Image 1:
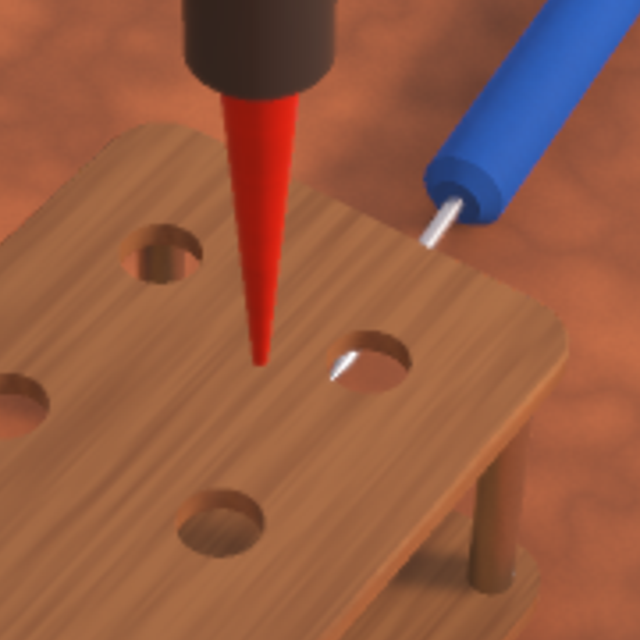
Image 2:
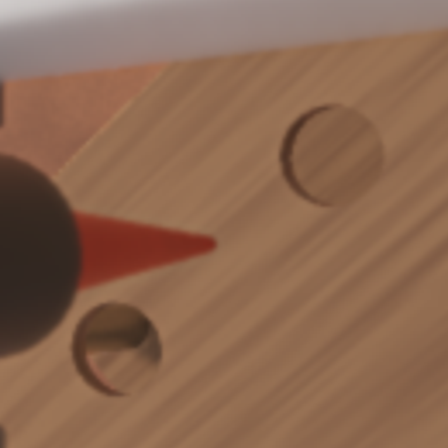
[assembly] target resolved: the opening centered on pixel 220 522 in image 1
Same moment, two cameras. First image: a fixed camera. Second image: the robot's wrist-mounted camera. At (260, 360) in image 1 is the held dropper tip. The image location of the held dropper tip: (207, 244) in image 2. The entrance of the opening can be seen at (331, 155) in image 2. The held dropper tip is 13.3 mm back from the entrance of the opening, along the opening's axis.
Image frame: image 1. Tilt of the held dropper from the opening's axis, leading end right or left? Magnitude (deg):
right, 1°
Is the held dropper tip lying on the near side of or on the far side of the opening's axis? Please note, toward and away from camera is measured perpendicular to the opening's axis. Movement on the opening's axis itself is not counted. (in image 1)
far side
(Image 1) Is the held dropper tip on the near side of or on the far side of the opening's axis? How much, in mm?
far side, 8.1 mm
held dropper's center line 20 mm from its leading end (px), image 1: (259, 205)
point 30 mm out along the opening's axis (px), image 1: (224, 298)
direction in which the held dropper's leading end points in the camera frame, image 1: [-0.06, 0.70, 0.71]
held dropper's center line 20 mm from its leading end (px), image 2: (104, 249)
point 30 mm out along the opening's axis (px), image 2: (189, 145)
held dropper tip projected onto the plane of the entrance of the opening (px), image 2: (267, 242)
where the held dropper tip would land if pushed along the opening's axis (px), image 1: (257, 456)
